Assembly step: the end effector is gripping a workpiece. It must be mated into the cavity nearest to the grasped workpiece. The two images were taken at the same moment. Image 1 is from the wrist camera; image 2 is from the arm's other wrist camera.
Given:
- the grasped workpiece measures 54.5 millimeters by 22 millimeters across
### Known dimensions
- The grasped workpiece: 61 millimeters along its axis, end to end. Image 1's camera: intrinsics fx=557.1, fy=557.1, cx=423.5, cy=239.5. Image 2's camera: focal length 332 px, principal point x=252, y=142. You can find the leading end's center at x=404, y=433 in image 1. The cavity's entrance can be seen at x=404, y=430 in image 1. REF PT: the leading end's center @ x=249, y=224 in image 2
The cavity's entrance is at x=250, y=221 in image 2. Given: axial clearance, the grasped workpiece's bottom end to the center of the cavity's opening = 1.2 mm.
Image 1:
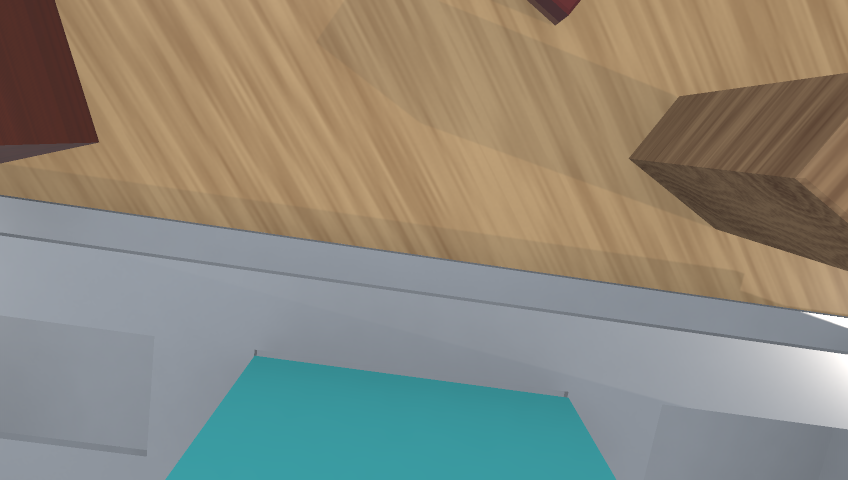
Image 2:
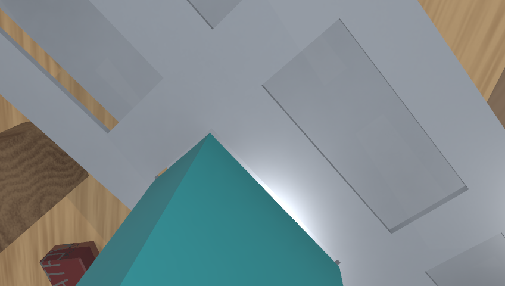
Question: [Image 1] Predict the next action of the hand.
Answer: It's lined up and straight, so slide it straight in.

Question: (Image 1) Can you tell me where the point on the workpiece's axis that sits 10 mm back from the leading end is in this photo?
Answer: x=403, y=467

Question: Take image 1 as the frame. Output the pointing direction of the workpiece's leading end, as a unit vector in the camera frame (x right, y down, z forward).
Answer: [-0.02, -0.19, 0.98]

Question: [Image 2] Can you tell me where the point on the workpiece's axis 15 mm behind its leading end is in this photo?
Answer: x=243, y=261

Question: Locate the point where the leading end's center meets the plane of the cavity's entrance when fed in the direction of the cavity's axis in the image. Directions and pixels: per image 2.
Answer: x=249, y=221

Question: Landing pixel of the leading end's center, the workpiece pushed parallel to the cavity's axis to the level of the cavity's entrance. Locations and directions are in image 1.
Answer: x=404, y=430
